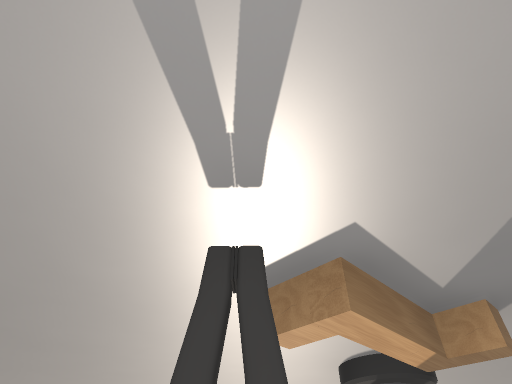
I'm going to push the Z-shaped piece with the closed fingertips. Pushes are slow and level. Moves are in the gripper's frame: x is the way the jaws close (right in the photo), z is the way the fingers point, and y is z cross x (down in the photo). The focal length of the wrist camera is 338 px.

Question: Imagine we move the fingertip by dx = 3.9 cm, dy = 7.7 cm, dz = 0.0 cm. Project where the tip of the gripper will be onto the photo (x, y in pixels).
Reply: (311, 323)

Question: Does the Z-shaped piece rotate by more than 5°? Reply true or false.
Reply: true

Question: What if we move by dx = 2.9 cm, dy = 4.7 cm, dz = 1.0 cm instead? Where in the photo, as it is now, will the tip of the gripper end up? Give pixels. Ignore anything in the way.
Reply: (296, 283)

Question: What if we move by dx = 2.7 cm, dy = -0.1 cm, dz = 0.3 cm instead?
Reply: (302, 245)
